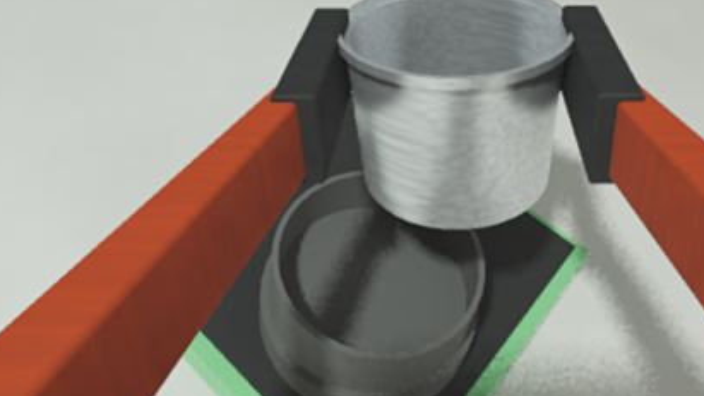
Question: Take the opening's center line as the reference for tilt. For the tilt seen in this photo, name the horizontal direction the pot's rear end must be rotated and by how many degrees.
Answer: Right, 14°
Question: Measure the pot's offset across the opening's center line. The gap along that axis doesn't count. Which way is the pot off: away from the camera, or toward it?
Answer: away
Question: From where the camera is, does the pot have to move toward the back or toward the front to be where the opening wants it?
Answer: front
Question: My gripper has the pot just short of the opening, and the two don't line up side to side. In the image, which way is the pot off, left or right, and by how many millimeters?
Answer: Right, 10.7 mm
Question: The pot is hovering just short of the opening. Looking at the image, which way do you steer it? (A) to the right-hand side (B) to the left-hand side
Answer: B
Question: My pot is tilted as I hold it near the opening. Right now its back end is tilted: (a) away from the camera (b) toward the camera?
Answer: a
